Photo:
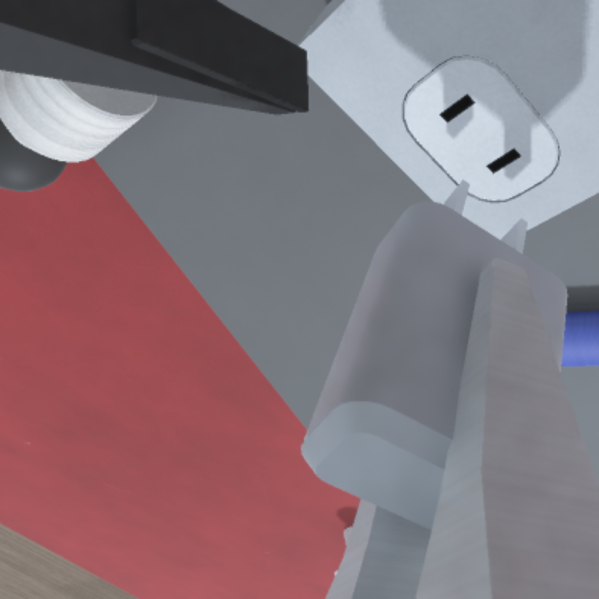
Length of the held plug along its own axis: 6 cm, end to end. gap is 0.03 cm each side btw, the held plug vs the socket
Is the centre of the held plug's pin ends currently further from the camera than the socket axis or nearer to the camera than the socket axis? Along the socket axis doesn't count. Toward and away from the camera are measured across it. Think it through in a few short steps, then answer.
Tip at (486,211), socket at (480,135)
Gap along the axis ≈ 7.8 mm
Pushed straight in, it lands at (494,185)
Its miss has a component of 41.8 px further from the camera
Scale that way ≈ 4.52 px/mm
Offset = 41.8 / 4.52 = 9.2 mm
So: further
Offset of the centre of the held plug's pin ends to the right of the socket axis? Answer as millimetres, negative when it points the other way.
5.3
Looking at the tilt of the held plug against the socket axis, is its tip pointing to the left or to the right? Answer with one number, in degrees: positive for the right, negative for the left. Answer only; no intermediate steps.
-3
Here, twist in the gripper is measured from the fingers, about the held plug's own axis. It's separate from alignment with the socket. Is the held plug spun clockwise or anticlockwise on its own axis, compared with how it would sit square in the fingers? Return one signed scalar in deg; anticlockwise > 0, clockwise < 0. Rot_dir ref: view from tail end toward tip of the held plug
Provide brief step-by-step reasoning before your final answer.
Across its tip, its midline runs from (453,190) to (517,231)
Square in the fingers, that would run from (453,191) to (518,230)
So it's rolled about 2° clockwise
So: -2
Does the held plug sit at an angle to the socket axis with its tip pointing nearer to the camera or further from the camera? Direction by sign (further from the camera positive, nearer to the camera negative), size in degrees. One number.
4
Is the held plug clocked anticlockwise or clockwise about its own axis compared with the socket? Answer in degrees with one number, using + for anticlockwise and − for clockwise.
15
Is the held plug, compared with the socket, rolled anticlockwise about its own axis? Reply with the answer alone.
yes
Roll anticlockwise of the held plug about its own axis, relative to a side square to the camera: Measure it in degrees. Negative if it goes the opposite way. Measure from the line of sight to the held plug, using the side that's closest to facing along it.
-24
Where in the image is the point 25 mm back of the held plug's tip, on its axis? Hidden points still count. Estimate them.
(464,305)
